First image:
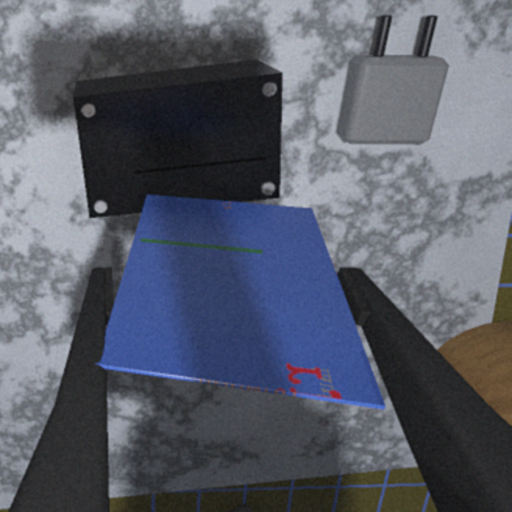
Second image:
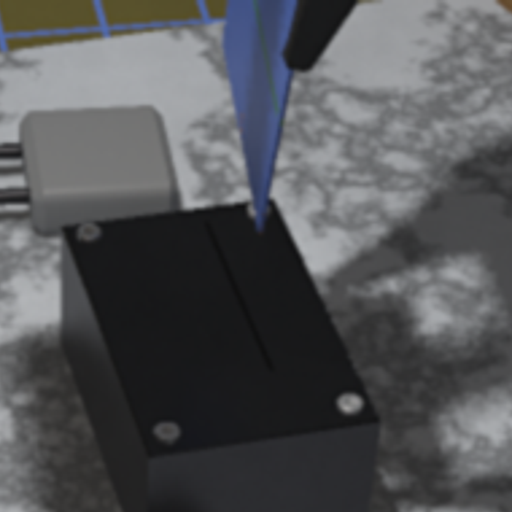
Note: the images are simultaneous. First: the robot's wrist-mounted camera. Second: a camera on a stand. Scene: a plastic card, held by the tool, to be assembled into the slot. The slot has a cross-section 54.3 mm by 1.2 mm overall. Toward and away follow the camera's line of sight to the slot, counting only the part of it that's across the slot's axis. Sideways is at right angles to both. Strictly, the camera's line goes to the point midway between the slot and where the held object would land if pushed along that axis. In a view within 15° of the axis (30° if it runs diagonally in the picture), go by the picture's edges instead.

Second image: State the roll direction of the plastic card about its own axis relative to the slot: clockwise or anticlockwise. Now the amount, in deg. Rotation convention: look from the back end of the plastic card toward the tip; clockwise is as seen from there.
clockwise, 7°
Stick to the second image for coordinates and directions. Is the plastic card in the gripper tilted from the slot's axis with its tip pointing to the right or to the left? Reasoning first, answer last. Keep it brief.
Tip at x=241, y=135
30 mm back along its center line: x=259, y=31
If it were straight, that would be at x=250, y=11
The difference has a component of 10.6 px to the right
At about 4.89 px/mm, that's 10.6 / 4.89 = 2.2 mm
Its back end leans asin(2.2 / 30) = 4° that way, so its tip points to the left
=> left
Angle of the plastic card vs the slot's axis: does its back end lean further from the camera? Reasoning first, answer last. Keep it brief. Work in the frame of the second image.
Tip at x=241, y=135
30 mm back along its center line: x=259, y=31
If it were straight, that would be at x=250, y=11
The difference has a component of 16.3 px nearer to the camera
At about 2.76 px/mm, that's 16.3 / 2.76 = 5.9 mm
Its back end leans asin(5.9 / 30) = 11° that way, so its tip points further from the camera
=> no
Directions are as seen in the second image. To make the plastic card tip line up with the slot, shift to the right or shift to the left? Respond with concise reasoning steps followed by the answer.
Tip at x=241, y=135, slot at x=237, y=293
Gap along the axis ≈ 41.9 mm
Pushed straight in, it lands at x=230, y=290
Its miss has a component of 7.7 px to the left
Scale that way ≈ 4.37 px/mm
Offset = 7.7 / 4.37 = 1.8 mm
=> right
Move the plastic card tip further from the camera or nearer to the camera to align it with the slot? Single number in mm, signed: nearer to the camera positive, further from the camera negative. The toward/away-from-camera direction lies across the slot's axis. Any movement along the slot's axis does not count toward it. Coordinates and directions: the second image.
1.1
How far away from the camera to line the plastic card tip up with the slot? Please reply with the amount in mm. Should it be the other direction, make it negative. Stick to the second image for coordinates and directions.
-1.1
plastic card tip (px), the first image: x=227, y=202
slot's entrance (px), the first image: x=199, y=165
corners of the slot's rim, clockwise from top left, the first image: x=136, y=171, x=263, y=156, x=263, y=159, x=136, y=173
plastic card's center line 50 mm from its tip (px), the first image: x=229, y=283
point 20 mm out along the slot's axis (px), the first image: x=209, y=182
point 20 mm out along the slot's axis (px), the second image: x=243, y=222
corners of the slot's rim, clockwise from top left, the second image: x=204, y=224, x=209, y=224, x=273, y=367, x=268, y=367
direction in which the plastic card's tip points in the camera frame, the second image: [-0.10, 0.46, 0.88]
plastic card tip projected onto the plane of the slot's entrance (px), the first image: x=203, y=161
